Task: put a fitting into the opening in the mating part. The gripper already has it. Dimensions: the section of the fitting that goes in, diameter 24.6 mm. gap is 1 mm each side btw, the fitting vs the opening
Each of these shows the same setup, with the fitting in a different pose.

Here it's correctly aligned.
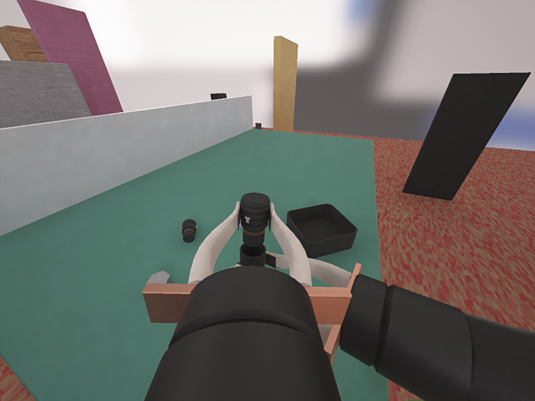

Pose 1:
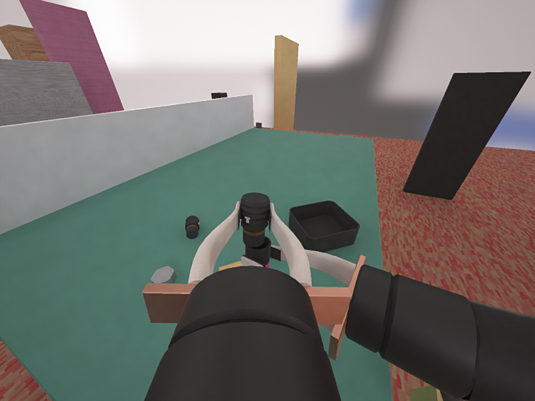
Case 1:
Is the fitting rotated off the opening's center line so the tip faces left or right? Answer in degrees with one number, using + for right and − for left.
0
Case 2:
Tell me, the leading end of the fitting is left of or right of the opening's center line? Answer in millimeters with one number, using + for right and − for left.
-6
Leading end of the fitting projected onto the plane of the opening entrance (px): (253, 244)
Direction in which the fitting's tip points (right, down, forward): [-0.07, 0.91, 0.40]
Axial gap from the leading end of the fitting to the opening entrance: 6 mm

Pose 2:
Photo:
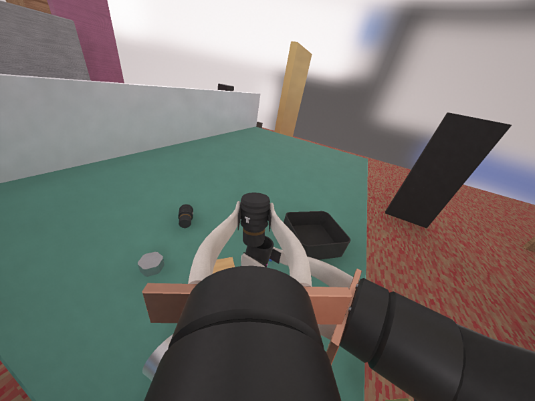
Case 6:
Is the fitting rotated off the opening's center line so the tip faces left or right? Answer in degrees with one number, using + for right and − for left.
10
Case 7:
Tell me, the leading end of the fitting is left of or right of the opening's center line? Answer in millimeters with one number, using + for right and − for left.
-9
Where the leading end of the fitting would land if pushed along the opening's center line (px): (252, 243)
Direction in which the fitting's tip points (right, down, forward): [-0.07, 0.91, 0.40]
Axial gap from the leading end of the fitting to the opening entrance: 5 mm

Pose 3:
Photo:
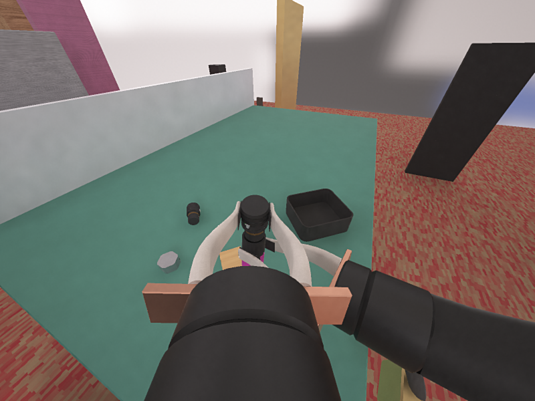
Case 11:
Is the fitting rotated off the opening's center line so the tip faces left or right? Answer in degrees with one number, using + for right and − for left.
1
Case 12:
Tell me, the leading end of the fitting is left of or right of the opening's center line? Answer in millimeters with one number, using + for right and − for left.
1
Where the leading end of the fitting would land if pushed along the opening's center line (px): (254, 239)
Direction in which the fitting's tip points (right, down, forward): [-0.06, 0.67, 0.74]
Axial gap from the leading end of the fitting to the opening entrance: 10 mm

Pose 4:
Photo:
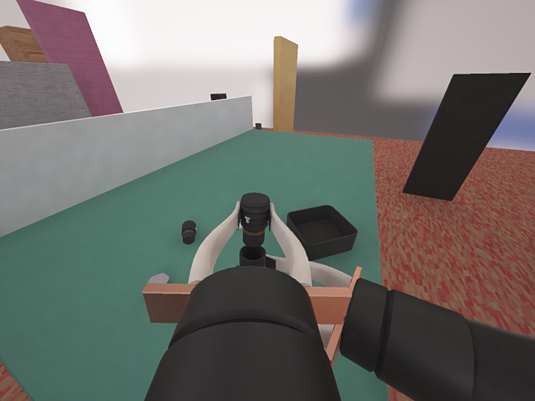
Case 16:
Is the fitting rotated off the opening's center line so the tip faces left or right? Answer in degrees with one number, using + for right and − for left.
0
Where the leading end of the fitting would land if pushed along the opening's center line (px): (252, 250)
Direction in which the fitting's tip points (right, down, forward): [-0.07, 0.91, 0.40]
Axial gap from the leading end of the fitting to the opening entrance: 14 mm

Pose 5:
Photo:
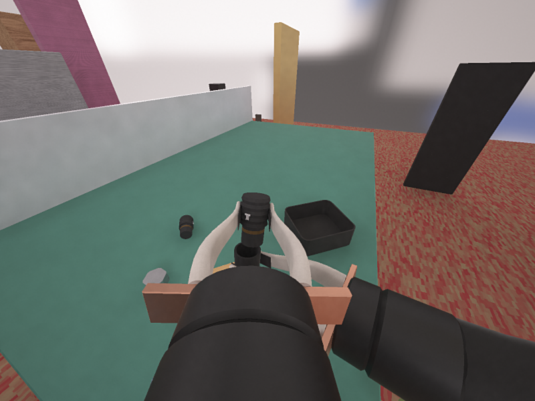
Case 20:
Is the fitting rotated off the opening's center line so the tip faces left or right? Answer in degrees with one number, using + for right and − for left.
-3
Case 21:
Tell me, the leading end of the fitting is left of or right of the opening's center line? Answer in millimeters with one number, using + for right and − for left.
5
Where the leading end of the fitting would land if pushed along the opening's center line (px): (251, 251)
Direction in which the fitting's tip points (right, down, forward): [-0.11, 0.96, 0.26]
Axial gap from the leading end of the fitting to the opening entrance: 13 mm

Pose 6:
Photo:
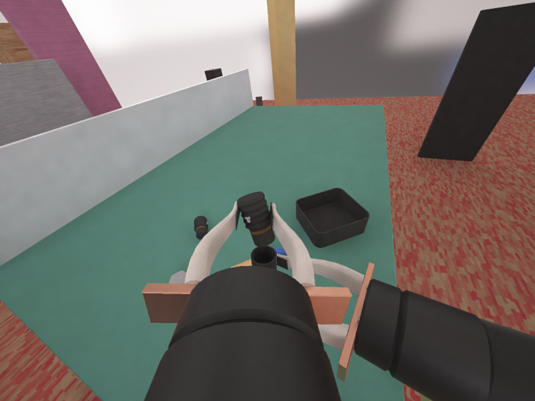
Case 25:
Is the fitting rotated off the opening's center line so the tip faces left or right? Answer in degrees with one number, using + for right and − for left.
14
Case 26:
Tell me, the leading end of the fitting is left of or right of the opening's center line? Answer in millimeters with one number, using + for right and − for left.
2
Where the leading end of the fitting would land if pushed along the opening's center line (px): (265, 254)
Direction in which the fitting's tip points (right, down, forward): [0.29, 0.92, 0.28]
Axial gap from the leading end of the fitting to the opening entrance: 22 mm

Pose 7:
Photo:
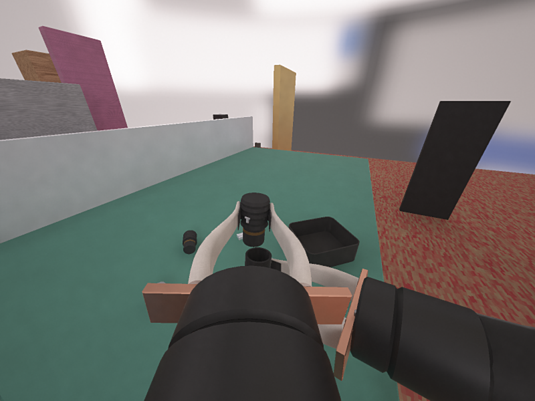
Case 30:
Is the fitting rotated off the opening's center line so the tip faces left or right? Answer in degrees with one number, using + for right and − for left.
1
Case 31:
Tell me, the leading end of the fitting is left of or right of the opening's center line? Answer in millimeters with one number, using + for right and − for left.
-7
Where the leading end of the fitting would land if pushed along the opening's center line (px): (252, 253)
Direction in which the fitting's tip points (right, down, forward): [-0.07, 0.91, 0.40]
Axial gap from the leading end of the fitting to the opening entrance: 17 mm
